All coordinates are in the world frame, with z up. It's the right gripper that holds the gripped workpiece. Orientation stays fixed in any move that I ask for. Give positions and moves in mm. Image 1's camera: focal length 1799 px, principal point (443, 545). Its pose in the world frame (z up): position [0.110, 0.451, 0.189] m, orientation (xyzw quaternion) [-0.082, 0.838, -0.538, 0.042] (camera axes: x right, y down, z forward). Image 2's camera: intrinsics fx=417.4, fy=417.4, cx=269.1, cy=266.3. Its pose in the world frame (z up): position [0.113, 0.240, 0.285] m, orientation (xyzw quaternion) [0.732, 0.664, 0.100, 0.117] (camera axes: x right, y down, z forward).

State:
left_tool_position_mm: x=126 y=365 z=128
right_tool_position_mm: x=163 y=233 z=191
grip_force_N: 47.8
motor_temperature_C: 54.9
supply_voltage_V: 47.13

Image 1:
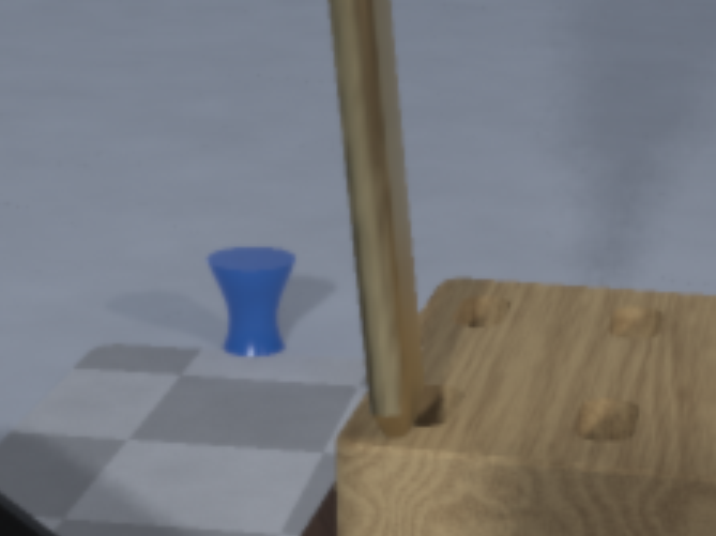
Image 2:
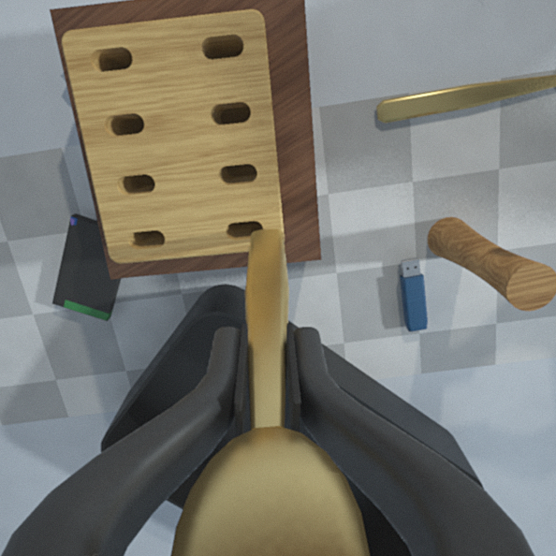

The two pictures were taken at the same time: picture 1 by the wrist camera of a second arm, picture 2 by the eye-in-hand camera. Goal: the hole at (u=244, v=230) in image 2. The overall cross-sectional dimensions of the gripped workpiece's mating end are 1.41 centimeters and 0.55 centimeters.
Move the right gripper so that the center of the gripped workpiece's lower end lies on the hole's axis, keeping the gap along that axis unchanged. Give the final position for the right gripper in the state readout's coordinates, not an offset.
x=161 y=223 z=191
